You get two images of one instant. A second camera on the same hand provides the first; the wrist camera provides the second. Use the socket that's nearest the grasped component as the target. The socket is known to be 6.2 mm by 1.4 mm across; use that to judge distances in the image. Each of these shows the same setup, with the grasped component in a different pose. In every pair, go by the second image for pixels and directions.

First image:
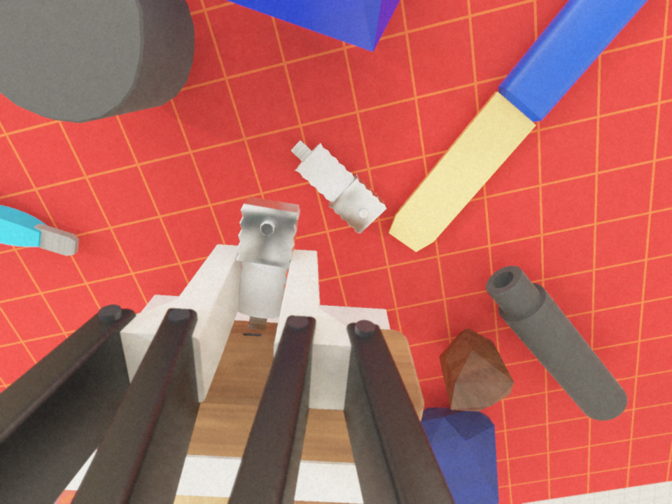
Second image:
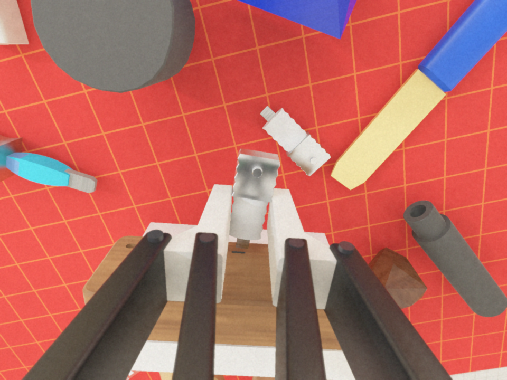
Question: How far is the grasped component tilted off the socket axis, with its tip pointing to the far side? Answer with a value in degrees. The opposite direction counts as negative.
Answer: -2.4

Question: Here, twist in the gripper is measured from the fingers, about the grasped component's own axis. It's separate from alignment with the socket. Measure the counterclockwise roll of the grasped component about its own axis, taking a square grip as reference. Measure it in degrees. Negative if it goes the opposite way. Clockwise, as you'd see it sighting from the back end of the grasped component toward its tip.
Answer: +0.1

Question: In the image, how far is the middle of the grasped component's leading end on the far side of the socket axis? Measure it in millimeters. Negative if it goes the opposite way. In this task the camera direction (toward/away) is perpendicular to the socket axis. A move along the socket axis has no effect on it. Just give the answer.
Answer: +1.0

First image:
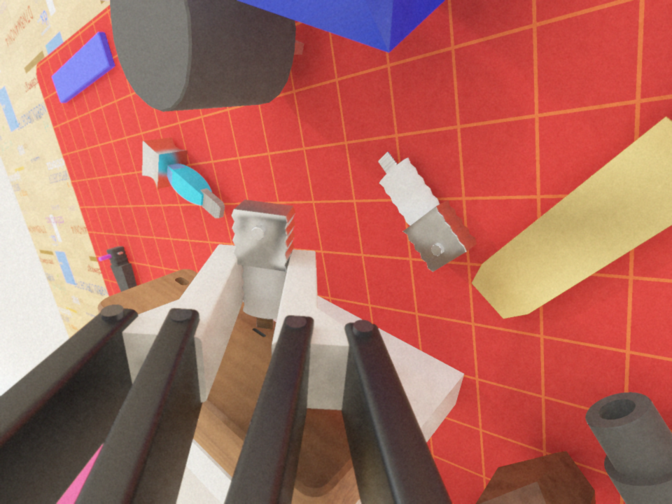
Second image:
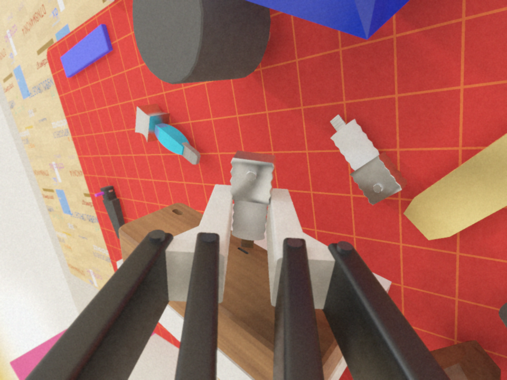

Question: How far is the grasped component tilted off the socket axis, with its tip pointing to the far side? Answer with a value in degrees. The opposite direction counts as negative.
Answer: 0.0

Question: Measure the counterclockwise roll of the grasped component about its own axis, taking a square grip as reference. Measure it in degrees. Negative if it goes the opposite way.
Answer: -9.1

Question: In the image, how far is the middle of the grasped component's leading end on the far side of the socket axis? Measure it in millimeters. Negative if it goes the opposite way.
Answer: +1.3

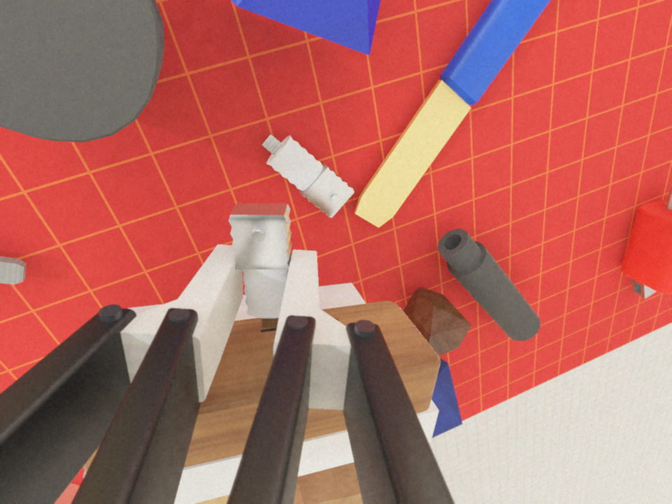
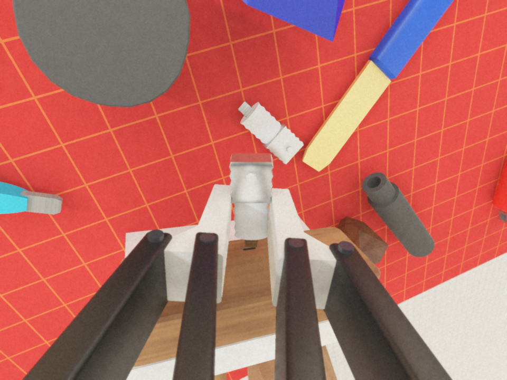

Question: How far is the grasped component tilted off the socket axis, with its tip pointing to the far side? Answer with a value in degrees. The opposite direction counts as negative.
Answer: +2.0

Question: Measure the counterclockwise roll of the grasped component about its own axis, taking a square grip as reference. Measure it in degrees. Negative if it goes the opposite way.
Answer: +0.1

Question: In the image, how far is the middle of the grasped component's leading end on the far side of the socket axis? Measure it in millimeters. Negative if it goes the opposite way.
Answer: -1.9

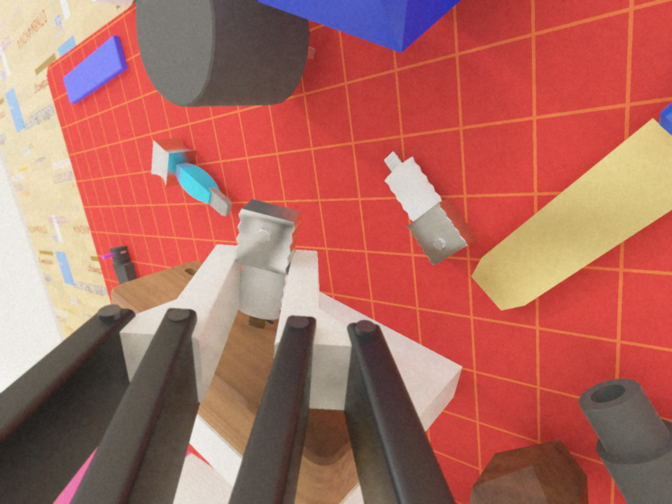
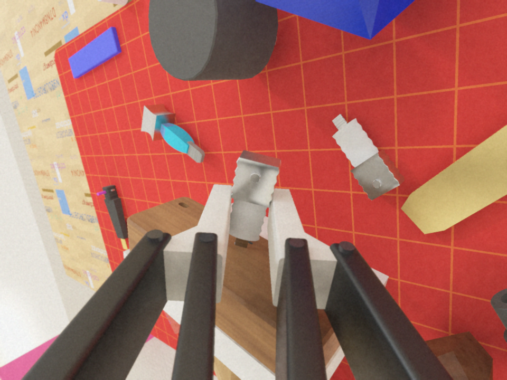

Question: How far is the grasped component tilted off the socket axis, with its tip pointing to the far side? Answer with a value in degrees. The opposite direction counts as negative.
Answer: +3.1

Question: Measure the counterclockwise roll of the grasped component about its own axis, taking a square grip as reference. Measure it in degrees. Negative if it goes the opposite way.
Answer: -9.5

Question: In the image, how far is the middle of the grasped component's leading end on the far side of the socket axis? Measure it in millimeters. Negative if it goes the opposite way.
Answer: -4.9
